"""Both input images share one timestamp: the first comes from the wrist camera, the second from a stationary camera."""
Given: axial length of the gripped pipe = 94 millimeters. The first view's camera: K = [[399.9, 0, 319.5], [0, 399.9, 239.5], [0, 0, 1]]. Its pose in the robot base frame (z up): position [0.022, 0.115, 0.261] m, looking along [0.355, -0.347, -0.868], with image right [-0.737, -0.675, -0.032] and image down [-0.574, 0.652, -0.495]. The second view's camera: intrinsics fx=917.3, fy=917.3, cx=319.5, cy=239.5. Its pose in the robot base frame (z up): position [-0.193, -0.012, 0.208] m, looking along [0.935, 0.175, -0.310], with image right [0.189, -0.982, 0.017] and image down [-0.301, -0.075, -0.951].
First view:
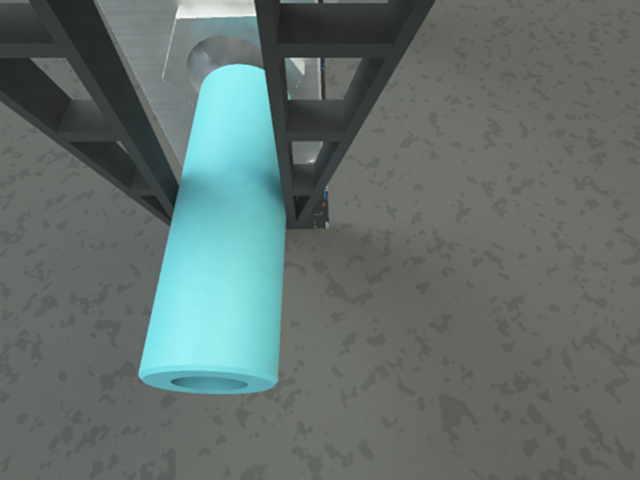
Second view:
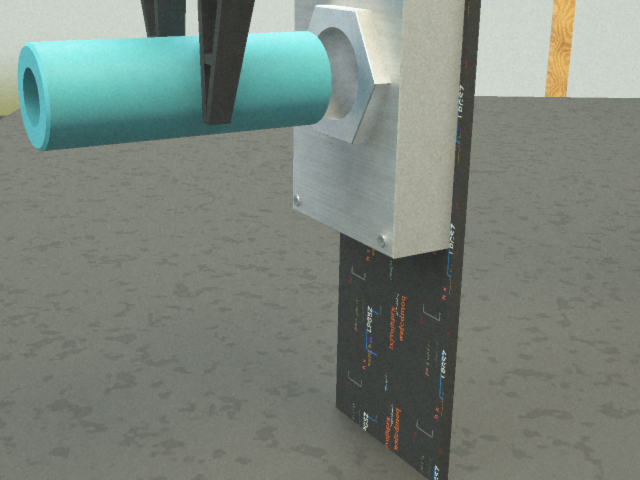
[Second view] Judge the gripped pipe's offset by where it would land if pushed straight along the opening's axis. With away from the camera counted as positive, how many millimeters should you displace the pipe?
6 mm
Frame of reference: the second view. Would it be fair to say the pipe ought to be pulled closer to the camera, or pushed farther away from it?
pushed
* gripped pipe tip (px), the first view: [246, 103]
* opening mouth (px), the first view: [232, 76]
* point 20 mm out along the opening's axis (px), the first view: [226, 115]
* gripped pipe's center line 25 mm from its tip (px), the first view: [239, 158]
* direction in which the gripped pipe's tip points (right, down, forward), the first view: [0.00, -0.87, 0.50]
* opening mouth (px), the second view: [333, 74]
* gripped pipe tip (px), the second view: [307, 78]
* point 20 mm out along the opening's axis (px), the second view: [284, 77]
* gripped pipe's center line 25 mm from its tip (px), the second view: [242, 83]
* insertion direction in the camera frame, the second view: [0.85, -0.15, 0.50]
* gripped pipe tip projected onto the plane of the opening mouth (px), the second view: [342, 76]
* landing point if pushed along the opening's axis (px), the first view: [250, 76]
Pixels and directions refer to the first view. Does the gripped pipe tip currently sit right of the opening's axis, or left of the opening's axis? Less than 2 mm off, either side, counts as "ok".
right
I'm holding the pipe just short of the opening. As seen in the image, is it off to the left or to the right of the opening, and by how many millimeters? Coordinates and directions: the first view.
To the right, 6 mm
